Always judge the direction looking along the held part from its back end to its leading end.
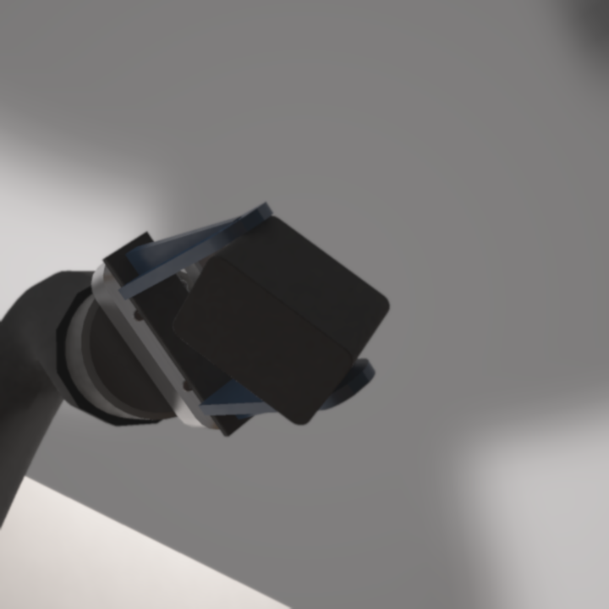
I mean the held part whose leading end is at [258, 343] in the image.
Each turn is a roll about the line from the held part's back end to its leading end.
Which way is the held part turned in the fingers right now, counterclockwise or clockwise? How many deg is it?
24° clockwise
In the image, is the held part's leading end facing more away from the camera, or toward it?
Toward
